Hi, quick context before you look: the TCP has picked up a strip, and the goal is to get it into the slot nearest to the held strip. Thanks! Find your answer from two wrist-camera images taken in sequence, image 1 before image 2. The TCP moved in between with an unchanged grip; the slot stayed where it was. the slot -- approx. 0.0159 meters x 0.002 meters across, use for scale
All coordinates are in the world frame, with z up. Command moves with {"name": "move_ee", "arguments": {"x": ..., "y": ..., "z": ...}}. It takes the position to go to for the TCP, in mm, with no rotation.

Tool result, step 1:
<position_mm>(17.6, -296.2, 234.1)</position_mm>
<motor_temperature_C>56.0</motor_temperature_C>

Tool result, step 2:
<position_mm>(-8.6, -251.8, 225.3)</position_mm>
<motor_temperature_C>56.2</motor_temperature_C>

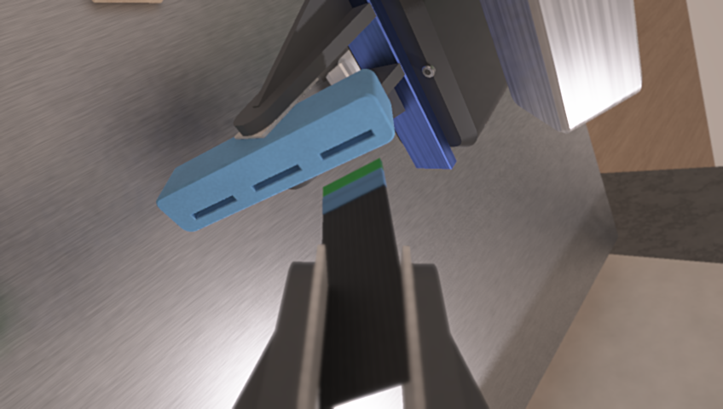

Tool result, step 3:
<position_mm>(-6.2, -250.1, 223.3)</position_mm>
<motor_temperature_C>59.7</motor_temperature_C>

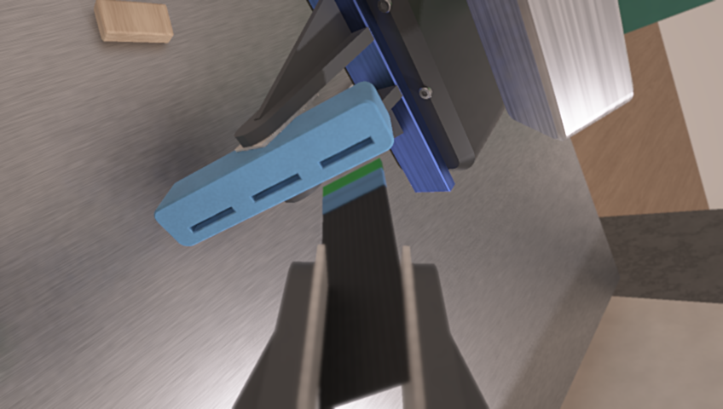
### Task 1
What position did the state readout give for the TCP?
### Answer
(-6.2, -250.1, 223.3)
